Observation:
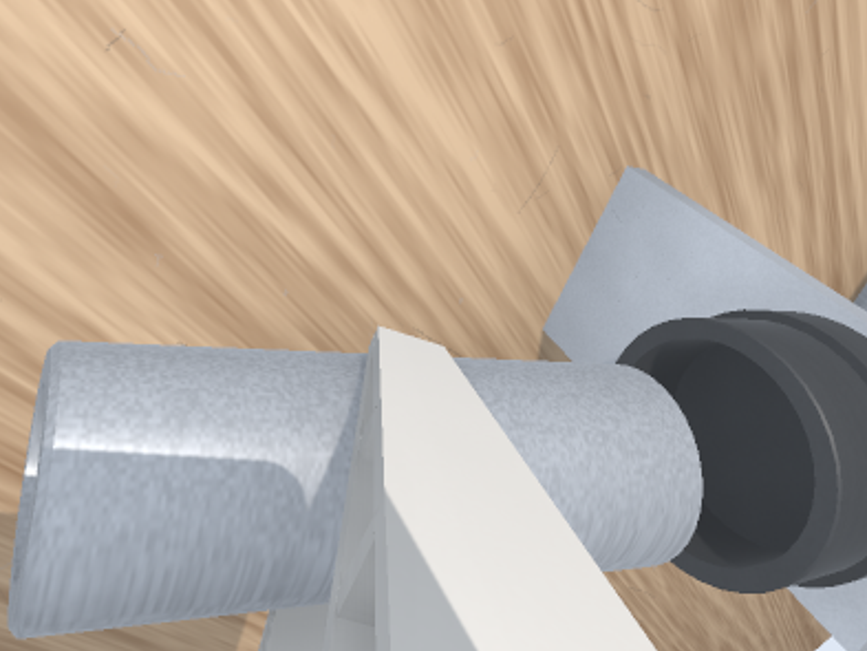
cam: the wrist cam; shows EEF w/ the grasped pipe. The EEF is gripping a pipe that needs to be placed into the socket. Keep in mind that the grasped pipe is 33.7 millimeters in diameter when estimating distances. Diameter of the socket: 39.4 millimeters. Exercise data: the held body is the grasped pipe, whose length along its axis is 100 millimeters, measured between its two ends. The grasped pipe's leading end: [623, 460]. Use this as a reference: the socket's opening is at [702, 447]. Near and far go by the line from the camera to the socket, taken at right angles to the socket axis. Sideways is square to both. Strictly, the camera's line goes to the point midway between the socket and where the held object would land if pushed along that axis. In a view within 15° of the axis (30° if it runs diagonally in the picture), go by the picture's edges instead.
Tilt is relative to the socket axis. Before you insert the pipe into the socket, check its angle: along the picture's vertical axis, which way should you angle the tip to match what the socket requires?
Up

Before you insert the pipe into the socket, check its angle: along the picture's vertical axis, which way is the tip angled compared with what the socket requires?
Down

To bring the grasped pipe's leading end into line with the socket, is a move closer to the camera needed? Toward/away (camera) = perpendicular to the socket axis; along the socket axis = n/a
yes

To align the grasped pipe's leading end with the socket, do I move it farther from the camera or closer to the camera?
closer

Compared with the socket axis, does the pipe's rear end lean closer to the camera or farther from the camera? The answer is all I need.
farther

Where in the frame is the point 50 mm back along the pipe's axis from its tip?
[380, 468]

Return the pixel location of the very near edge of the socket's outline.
[806, 434]

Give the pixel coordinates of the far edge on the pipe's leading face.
[562, 468]

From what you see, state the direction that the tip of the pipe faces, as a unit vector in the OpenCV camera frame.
[0.90, 0.15, 0.41]

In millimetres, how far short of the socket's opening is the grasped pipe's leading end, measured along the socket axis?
14.2 mm

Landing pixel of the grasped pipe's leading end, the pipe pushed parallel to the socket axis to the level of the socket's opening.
[672, 454]
